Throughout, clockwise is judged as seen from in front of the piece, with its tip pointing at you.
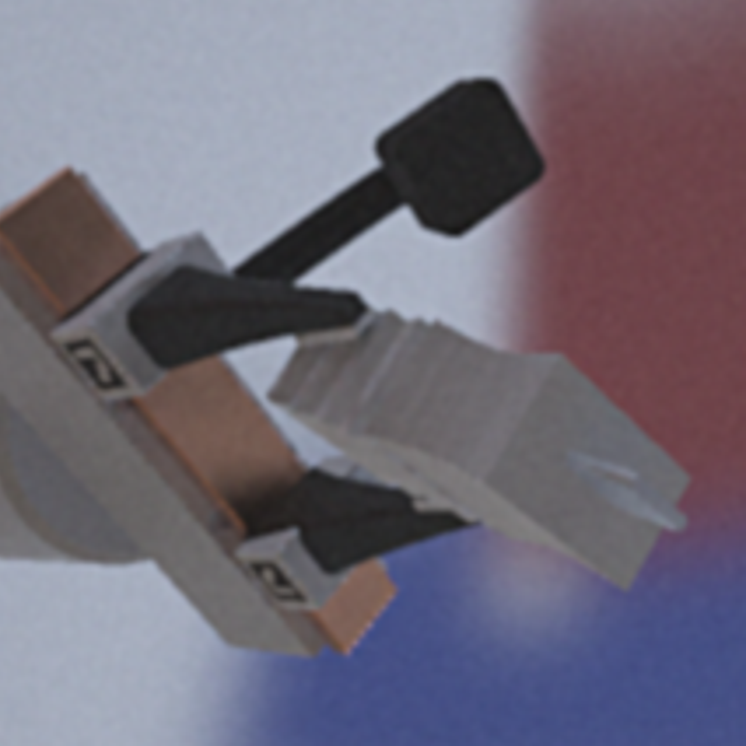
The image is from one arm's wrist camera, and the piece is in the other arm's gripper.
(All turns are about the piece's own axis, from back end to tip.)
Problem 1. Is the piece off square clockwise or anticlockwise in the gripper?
Anticlockwise
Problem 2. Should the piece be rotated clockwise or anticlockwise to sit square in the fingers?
Clockwise
